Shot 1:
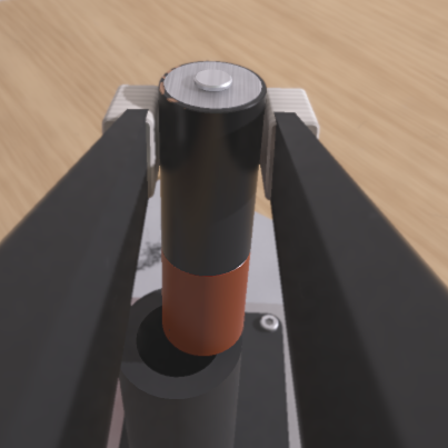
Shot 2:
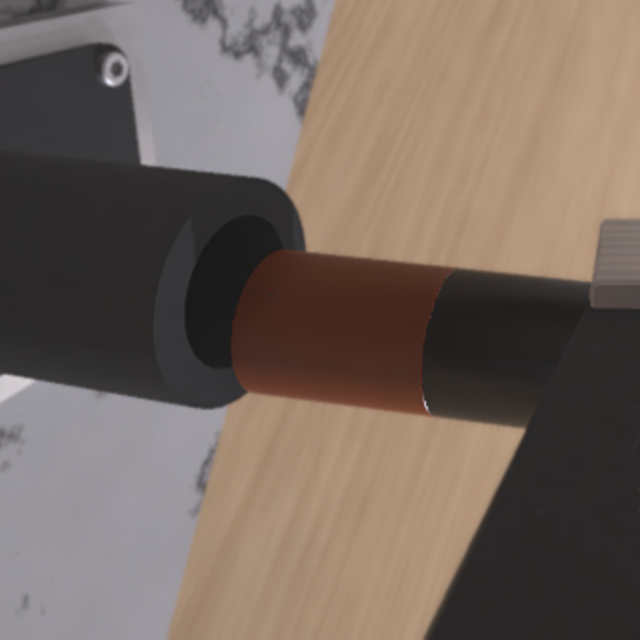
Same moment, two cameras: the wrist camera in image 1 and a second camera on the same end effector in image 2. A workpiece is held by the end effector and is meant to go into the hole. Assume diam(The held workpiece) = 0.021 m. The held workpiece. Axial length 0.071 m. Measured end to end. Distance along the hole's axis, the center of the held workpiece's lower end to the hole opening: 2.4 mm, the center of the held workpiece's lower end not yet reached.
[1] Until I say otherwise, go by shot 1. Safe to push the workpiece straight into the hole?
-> Not yet. Swing the workpiece's back end 4 degrees closer to the camera, pivoting on its tip. Move the workpiece 6.3 mm left and 2.8 mm closer to the camera. Then slide it straight in.
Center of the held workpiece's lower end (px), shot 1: (203, 321)
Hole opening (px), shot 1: (178, 337)
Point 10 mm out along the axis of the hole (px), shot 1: (178, 313)
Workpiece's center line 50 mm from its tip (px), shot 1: (209, 166)
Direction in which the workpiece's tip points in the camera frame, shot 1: [-0.04, 0.84, 0.55]
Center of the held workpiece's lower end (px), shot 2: (271, 320)
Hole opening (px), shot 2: (238, 290)
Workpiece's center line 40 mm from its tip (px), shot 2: (531, 350)
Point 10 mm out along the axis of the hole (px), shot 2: (300, 299)
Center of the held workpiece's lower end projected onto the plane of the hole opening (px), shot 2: (257, 318)
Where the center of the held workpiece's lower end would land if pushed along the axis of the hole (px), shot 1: (203, 327)
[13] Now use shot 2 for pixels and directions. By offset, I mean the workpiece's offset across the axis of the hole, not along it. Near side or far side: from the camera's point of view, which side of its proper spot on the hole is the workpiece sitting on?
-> Far side
